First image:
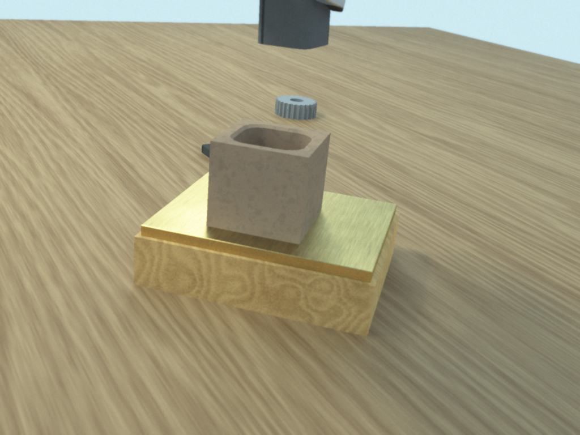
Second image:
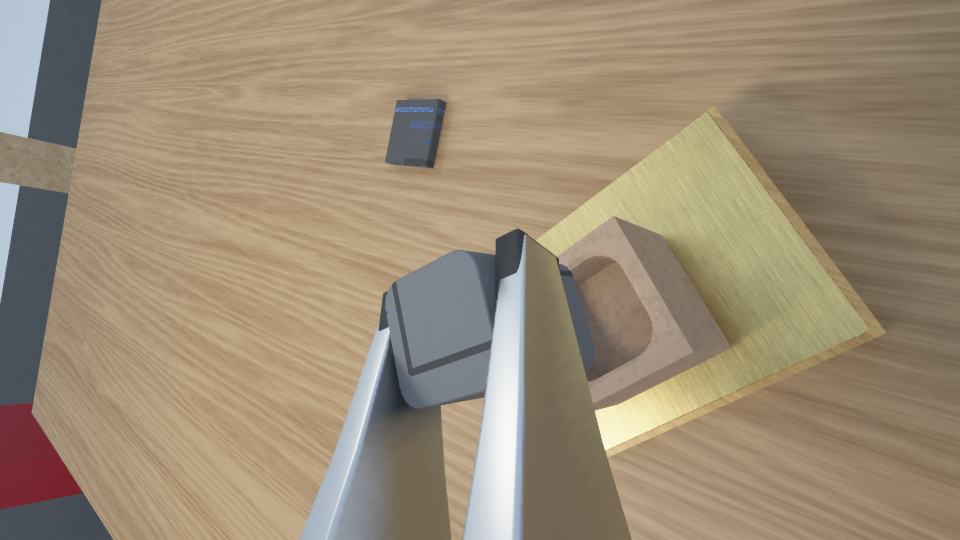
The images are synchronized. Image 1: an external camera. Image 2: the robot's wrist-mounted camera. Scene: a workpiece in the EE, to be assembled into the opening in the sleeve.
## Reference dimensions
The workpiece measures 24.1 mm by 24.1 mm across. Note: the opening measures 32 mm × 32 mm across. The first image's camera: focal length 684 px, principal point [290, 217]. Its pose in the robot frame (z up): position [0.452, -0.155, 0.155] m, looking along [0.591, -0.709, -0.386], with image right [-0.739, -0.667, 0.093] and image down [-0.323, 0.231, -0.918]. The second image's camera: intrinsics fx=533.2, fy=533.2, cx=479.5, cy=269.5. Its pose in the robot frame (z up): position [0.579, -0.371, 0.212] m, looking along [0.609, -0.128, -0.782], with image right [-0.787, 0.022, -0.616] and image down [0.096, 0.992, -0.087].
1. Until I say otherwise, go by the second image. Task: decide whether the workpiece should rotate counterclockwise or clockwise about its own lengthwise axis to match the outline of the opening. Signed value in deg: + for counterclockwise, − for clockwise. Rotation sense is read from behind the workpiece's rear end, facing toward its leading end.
12
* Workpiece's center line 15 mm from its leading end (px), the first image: [295, 5]
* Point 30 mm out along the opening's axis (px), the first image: [279, 69]
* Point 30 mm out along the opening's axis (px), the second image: [532, 317]
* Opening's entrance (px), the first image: [273, 136]
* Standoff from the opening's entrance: 0.0427 m
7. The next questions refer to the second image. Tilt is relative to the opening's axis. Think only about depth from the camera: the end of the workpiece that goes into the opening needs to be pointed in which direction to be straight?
Away from the camera
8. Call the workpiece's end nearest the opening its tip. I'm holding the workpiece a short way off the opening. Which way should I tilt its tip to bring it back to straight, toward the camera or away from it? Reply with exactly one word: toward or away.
away
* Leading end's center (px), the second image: [537, 327]
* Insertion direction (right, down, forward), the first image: [-0.09, 0.92, 0.39]
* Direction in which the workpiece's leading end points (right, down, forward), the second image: [0.64, 0.07, 0.76]
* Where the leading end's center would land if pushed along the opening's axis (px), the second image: [618, 328]
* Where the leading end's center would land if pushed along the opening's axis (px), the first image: [284, 142]
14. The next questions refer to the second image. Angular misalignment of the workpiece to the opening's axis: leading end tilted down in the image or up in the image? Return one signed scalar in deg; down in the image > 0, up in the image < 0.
-1
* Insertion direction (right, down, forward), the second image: [0.62, 0.09, 0.78]
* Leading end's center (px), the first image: [293, 43]
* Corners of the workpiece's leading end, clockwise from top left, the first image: [253, 43], [281, 37], [331, 44], [306, 50]
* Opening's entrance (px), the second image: [587, 318]
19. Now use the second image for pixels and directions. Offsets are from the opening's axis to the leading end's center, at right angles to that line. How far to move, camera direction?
9.4 mm away from the camera.
